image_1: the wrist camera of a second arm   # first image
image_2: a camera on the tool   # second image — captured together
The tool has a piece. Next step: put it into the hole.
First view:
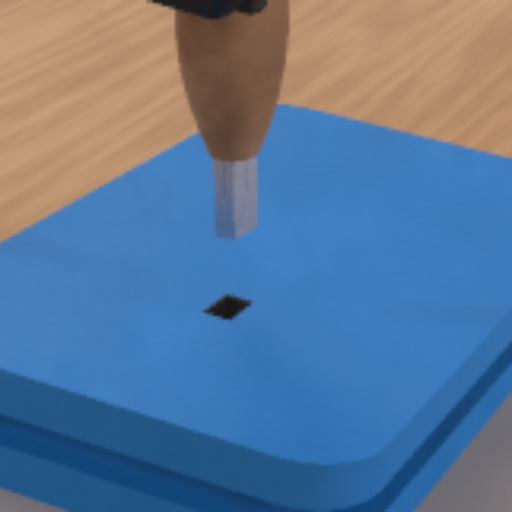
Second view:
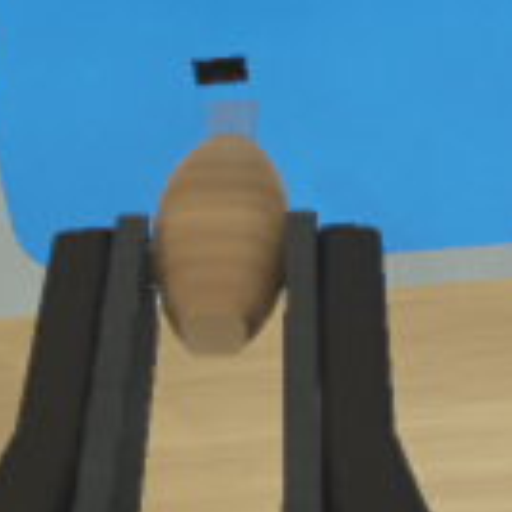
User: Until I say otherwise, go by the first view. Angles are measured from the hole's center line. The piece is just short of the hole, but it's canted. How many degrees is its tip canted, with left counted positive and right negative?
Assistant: -6°
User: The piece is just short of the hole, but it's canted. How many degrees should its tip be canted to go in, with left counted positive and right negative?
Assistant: +6°
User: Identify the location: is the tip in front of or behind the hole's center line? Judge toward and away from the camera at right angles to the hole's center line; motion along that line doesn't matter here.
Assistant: Behind
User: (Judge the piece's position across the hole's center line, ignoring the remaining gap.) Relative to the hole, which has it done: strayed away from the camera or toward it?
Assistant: away
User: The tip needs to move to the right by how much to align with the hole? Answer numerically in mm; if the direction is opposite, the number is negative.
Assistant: -0.2
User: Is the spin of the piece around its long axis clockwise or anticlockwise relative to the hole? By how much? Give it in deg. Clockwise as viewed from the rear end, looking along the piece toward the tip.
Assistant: Clockwise, 4 deg
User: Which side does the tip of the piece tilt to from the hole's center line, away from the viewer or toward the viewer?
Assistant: Toward
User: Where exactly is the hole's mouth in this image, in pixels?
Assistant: [228, 306]
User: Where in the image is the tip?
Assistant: [236, 231]
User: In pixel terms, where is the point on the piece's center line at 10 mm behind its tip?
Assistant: [234, 112]
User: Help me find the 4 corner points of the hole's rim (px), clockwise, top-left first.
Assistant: [204, 311], [226, 294], [251, 302], [229, 319]
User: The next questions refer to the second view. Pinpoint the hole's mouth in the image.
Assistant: [220, 71]
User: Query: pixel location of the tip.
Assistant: [232, 110]
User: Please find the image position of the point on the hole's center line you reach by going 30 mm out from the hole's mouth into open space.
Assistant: [205, 328]
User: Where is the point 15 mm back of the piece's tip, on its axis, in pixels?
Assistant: [223, 216]
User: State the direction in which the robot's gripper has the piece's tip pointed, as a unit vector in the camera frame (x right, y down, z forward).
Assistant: [0.06, -0.42, 0.91]
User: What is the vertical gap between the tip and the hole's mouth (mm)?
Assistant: 6.3 mm
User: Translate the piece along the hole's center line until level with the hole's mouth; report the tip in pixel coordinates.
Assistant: [234, 66]
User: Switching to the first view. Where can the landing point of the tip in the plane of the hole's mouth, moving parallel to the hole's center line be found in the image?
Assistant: [230, 300]
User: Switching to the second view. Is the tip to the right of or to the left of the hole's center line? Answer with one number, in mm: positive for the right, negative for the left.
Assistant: 1.1
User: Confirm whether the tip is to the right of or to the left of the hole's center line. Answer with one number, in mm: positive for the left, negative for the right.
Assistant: -1.1
